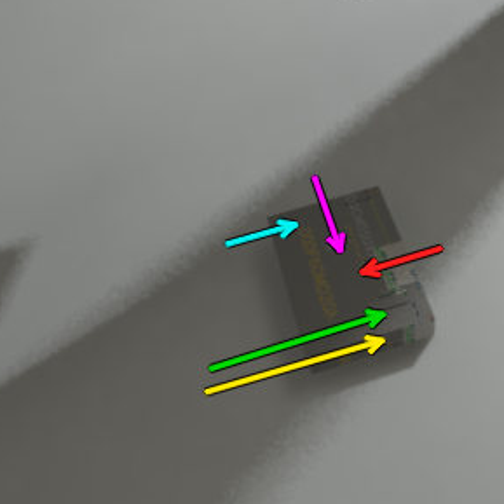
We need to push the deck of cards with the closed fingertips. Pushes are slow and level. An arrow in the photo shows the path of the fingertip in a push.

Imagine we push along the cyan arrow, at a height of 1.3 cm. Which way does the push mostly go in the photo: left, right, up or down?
right

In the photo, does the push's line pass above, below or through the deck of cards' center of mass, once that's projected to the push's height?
Above it

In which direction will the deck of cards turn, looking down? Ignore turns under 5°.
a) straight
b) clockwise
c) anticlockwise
b
